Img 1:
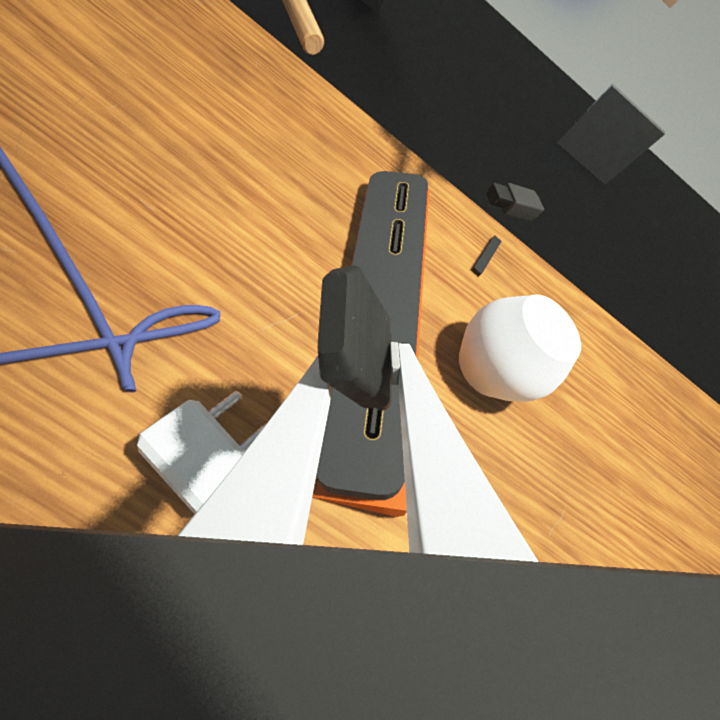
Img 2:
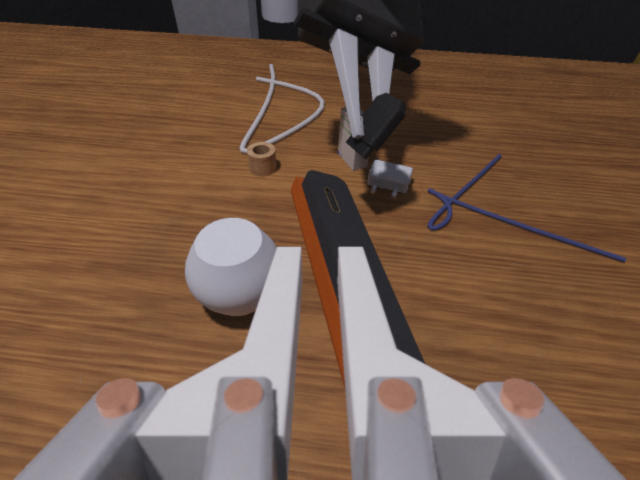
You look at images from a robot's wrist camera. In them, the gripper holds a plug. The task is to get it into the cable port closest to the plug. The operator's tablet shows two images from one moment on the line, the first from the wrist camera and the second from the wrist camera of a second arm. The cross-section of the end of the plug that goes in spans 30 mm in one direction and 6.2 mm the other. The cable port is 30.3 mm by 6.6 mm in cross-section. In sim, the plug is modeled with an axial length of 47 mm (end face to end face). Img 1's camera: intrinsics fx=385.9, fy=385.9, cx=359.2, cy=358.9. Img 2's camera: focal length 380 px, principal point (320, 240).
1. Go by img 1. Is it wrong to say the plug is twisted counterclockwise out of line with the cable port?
No

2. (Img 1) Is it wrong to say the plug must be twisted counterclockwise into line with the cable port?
Yes

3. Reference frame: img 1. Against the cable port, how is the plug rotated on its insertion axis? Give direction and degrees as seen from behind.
Anticlockwise 4°

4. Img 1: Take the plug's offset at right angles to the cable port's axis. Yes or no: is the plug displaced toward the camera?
Yes

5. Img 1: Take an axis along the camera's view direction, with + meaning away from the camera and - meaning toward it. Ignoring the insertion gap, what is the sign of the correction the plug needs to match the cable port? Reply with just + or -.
+

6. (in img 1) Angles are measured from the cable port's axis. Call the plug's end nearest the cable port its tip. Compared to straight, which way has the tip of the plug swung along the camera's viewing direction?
Away from the camera

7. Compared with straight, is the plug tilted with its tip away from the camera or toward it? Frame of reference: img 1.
It's tilted with its tip away from the camera.

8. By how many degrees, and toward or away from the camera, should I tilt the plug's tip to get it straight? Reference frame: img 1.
14 degrees, toward the camera.

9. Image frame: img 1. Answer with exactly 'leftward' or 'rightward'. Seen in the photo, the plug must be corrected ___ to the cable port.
leftward

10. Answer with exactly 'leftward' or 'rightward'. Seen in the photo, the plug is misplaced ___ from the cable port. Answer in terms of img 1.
rightward

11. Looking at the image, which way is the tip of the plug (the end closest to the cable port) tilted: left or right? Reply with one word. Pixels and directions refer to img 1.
right

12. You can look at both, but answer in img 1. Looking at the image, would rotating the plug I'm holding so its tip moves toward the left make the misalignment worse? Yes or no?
No

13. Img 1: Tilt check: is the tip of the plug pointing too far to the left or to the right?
right
